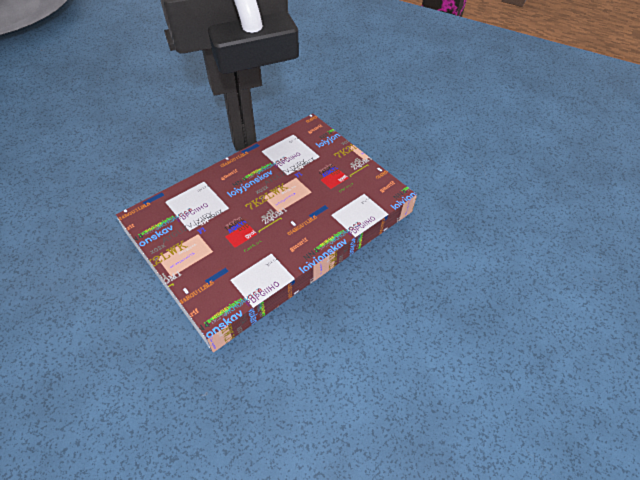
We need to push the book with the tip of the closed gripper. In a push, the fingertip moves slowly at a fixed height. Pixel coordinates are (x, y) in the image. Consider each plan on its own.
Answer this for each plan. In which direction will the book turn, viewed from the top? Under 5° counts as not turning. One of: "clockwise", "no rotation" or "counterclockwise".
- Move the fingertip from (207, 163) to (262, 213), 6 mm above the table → no rotation
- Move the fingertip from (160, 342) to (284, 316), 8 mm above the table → counterclockwise
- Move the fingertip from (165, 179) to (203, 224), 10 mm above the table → counterclockwise
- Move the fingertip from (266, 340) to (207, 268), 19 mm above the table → clockwise
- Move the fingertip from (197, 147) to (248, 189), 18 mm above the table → no rotation
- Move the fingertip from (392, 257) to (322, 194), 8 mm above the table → counterclockwise
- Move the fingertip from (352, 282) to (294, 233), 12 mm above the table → no rotation
